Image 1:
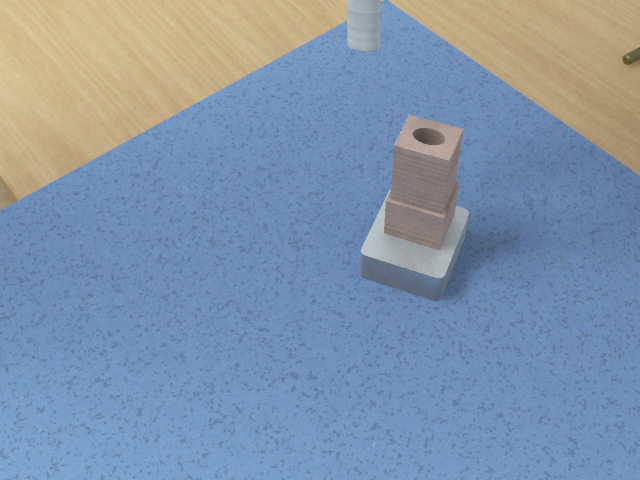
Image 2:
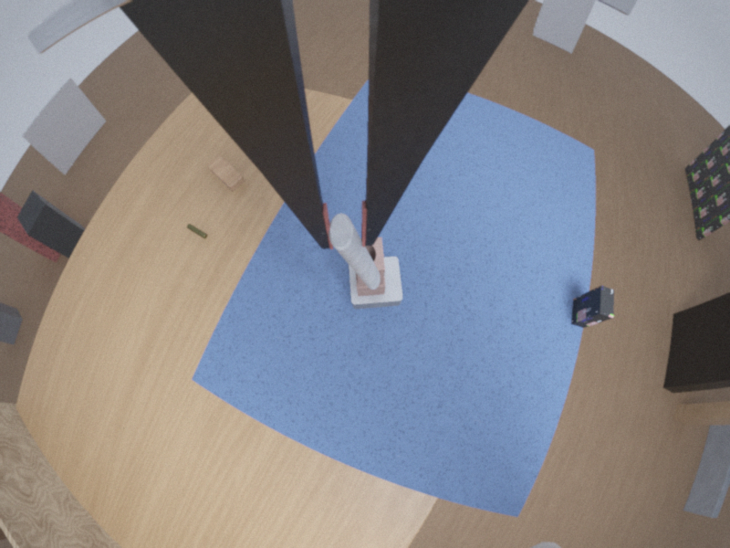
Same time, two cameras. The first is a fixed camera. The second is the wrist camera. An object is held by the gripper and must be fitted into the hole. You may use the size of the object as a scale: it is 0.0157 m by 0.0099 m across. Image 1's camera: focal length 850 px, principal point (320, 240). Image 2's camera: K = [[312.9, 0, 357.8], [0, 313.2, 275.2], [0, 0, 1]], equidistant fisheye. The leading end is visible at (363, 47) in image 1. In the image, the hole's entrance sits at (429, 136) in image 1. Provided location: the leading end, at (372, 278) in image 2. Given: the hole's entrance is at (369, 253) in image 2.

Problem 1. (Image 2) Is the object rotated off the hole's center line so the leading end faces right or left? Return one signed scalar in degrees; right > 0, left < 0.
9
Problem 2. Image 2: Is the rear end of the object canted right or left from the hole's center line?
Left
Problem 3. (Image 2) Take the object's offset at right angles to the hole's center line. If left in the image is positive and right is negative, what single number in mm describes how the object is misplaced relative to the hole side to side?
-2.2 mm
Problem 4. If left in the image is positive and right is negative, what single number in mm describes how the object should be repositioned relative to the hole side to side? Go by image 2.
+2.2 mm
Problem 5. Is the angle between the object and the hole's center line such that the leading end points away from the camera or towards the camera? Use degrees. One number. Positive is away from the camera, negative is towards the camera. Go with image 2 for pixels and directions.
5
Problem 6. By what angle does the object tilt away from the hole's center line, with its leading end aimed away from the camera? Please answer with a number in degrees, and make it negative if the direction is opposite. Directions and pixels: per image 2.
5
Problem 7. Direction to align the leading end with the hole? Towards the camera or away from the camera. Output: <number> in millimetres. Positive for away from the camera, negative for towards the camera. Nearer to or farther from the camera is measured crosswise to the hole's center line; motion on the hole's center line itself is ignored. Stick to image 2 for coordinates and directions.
35.9
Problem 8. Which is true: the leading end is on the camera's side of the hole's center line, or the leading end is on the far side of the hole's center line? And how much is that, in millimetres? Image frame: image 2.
Camera's side, 35.9 mm
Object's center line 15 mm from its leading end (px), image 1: (363, 18)
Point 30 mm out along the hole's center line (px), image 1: (434, 91)
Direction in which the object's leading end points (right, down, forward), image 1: [0.04, 0.74, 0.67]
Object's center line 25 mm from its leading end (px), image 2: (366, 268)
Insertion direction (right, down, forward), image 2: [0.04, 0.32, 0.95]
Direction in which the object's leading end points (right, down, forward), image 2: [0.19, 0.23, 0.95]
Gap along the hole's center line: 45.2 mm
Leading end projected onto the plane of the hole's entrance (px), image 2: (372, 296)
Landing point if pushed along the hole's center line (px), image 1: (362, 117)
